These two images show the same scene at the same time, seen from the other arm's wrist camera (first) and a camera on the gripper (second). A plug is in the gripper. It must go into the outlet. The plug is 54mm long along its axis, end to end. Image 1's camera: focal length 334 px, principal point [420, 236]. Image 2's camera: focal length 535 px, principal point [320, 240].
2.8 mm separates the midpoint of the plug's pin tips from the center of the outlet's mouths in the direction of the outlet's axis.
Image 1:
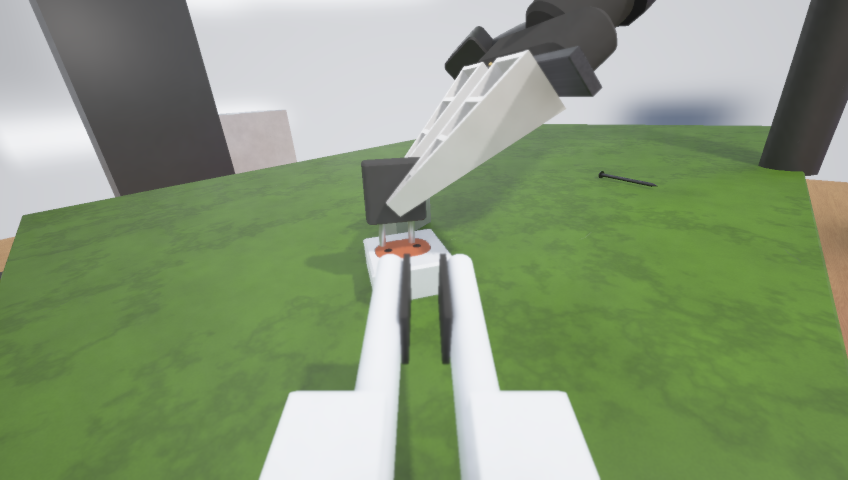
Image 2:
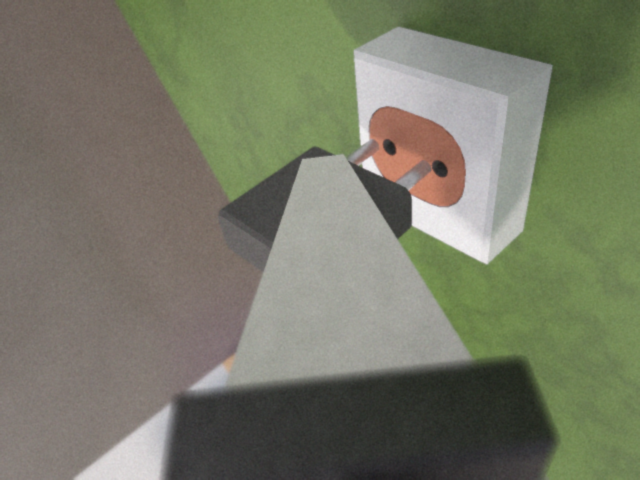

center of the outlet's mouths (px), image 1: [402, 248]
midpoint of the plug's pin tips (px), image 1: [397, 244]
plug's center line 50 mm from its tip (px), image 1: [393, 167]
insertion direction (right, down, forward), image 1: [0.06, 0.92, 0.39]
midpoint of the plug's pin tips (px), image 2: [399, 154]
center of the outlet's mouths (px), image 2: [413, 157]
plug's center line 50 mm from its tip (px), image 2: [277, 249]
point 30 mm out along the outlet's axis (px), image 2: [342, 207]
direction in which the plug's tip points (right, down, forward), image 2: [0.69, -0.55, 0.46]
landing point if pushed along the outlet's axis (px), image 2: [405, 150]
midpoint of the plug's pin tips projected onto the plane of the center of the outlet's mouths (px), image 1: [397, 248]
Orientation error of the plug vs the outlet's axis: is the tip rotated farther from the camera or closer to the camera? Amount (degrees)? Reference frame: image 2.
farther, 0.9°
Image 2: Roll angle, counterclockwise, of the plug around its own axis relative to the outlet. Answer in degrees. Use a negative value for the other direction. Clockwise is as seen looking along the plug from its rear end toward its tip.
-1.5
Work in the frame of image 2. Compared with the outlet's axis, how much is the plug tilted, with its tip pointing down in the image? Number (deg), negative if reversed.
-2.5
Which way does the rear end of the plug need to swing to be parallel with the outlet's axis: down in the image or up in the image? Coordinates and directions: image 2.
up
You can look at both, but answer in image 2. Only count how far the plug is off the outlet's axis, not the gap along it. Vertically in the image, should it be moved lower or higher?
Lower
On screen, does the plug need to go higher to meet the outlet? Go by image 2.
No
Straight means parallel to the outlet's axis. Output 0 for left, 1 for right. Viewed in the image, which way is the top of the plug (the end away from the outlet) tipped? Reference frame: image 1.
1
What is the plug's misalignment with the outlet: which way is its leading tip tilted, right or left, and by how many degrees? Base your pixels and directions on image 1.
Left, 2.5 degrees
